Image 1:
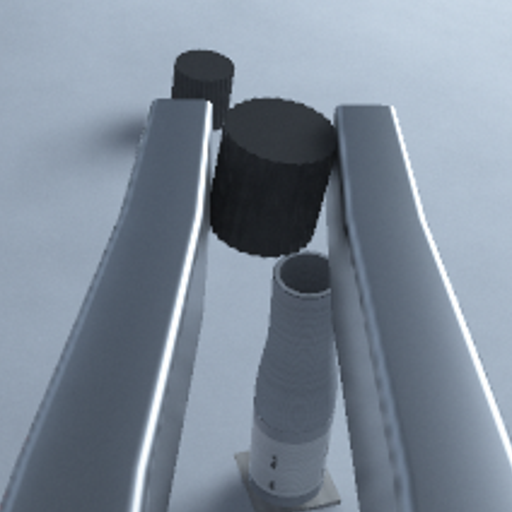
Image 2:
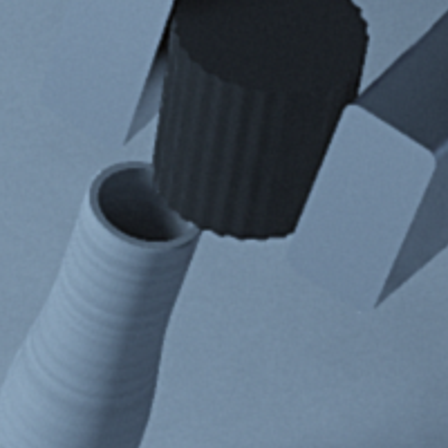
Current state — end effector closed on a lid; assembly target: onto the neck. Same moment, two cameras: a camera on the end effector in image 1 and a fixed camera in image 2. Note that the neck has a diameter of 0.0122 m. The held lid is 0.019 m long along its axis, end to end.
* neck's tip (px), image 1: (308, 273)
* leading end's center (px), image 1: (260, 221)
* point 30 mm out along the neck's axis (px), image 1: (321, 135)
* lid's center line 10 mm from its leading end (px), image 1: (271, 174)
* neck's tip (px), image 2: (146, 204)
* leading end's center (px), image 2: (245, 175)
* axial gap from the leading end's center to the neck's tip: 11 mm
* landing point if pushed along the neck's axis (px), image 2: (215, 253)
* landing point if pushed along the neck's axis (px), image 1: (257, 270)

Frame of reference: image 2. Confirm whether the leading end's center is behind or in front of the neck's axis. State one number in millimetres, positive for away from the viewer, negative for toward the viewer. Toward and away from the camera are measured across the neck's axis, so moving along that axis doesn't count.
-3

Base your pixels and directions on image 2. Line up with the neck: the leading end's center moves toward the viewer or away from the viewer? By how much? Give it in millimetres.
3 mm away

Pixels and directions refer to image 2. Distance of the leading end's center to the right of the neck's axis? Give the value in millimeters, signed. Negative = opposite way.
8

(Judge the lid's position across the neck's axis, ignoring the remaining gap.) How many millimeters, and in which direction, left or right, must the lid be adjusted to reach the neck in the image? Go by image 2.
8 mm, left

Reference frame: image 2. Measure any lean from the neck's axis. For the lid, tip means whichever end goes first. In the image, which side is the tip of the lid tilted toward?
Right

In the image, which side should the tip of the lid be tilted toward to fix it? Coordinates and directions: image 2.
Left

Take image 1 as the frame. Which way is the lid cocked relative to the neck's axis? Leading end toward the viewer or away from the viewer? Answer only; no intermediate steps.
toward

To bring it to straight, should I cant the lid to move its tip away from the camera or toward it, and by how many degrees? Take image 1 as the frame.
Tip away from the camera, 3°
